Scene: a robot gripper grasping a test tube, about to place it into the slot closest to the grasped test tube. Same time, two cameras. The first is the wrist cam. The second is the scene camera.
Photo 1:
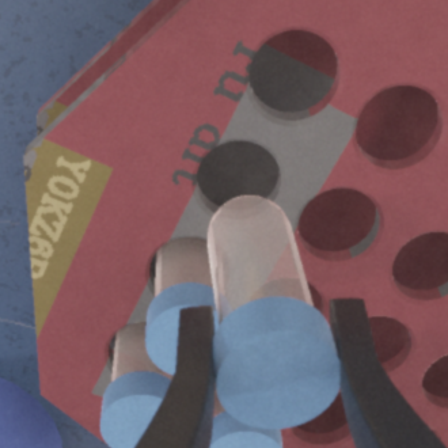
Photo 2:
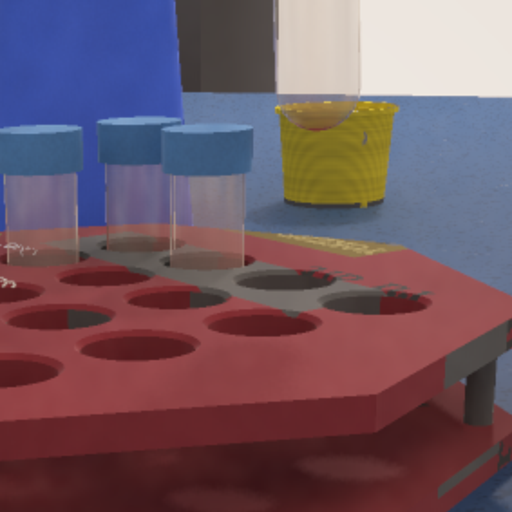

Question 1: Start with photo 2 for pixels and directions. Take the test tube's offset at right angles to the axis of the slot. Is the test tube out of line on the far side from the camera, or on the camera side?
On the camera side, 2 mm.

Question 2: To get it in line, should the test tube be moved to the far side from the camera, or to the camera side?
To the far side from the camera, 2 mm.

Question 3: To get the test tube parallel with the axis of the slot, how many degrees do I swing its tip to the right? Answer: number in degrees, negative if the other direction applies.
-3

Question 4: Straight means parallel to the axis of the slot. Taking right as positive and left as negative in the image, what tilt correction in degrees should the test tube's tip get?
-3°

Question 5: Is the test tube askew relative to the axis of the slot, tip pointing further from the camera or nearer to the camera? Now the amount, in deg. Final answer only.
further, 2 deg

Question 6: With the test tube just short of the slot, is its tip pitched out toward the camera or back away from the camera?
Back away from the camera

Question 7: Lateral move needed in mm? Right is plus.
-6 mm

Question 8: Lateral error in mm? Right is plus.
6 mm
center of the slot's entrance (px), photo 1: (238, 182)
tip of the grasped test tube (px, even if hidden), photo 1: (245, 218)
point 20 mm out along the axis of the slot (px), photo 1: (243, 227)
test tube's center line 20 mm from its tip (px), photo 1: (257, 277)
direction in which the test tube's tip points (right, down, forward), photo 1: [-0.10, -0.63, 0.77]
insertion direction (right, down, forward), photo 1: [-0.05, -0.60, 0.79]
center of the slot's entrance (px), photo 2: (284, 279)
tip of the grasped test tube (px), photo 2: (319, 129)
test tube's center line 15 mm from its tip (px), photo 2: (317, 43)
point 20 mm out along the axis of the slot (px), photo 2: (286, 173)
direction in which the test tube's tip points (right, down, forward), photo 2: [0.08, 0.94, 0.33]
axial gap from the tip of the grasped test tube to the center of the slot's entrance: 28 mm
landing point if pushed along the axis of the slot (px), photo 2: (315, 282)
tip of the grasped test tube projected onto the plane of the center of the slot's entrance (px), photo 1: (238, 154)
